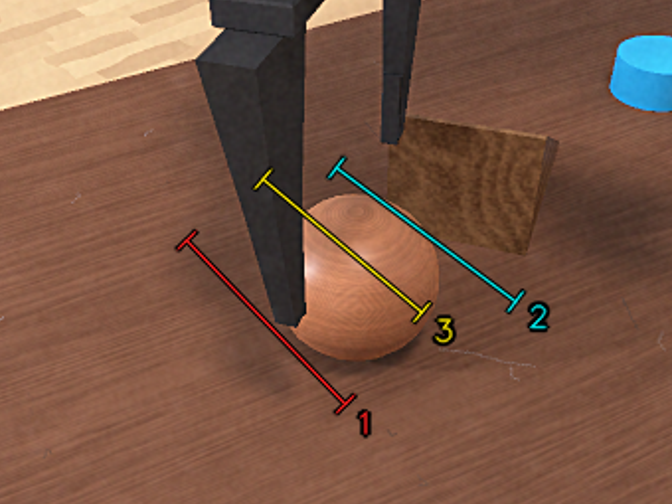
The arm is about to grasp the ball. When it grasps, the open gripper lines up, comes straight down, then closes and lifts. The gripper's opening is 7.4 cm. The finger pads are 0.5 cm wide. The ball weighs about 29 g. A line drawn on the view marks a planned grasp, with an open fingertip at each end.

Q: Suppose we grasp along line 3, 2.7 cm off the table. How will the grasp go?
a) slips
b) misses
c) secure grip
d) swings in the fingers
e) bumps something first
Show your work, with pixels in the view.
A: Open fingertips: (263, 179) and (421, 312)
Way in: clear.
The fingers overlap it by 1.9 cm from their tips.
Width at the pads: 4.3 cm
Once gripped, the pads press on it about 10° from head-on.
Weight: about 29 g
Center of mass: (355, 277), 0.2 cm horizontally from the middle of where it's gripped
The pads can hold that.
Answer: c
